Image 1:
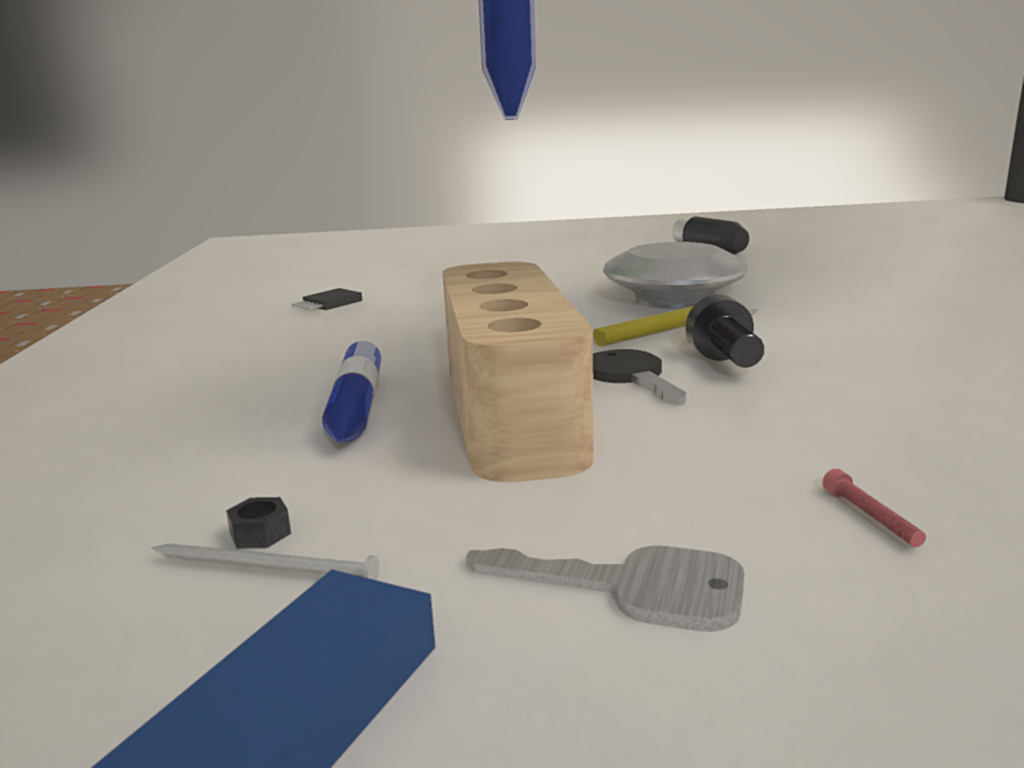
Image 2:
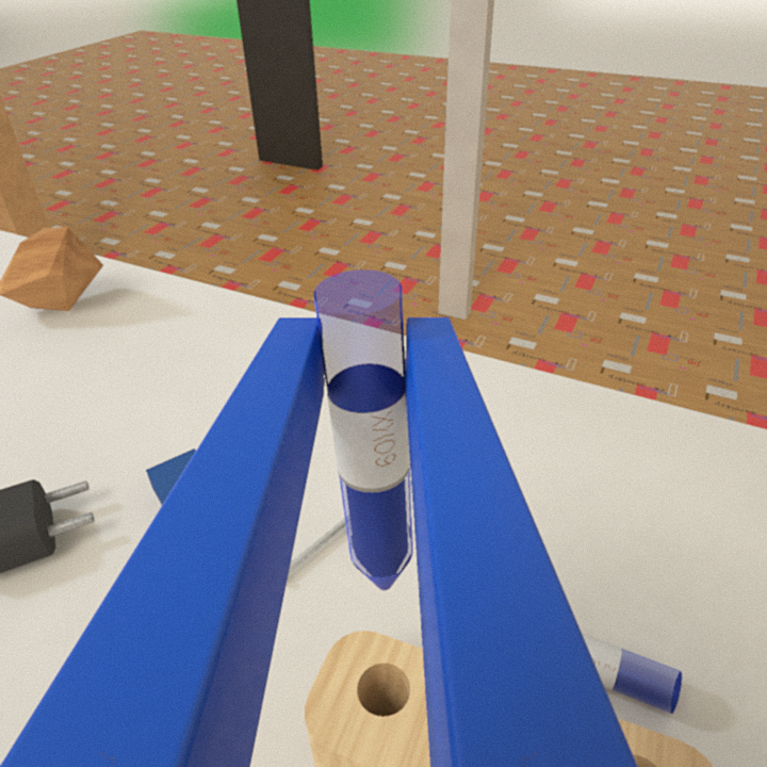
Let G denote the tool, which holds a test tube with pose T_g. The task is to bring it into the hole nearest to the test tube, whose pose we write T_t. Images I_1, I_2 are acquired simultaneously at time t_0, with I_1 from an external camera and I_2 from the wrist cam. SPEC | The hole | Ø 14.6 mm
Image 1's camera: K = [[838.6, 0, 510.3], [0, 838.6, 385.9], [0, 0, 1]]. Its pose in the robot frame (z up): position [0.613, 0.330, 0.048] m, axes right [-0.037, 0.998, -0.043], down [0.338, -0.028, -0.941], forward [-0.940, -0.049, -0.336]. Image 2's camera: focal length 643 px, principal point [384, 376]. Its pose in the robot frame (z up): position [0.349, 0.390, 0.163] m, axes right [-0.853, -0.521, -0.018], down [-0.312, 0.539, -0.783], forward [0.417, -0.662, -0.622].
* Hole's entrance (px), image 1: [514, 324]
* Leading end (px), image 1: [510, 119]
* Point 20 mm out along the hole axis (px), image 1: [511, 250]
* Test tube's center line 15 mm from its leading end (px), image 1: [508, 54]
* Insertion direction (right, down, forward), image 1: [0.04, 0.94, 0.34]
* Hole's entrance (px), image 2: [383, 689]
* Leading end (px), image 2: [384, 584]
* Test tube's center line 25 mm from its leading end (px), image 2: [377, 508]
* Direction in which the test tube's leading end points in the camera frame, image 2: [0.05, 0.79, 0.61]
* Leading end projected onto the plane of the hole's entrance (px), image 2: [388, 697]
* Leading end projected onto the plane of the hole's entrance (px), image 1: [519, 322]
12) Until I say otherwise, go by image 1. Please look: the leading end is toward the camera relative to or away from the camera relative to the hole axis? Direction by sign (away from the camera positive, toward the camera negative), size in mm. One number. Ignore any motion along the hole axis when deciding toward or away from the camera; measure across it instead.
2.2
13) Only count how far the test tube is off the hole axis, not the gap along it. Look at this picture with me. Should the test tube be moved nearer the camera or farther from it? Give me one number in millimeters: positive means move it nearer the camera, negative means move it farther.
+2.2 mm
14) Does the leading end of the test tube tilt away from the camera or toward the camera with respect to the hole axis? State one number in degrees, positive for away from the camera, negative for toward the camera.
2
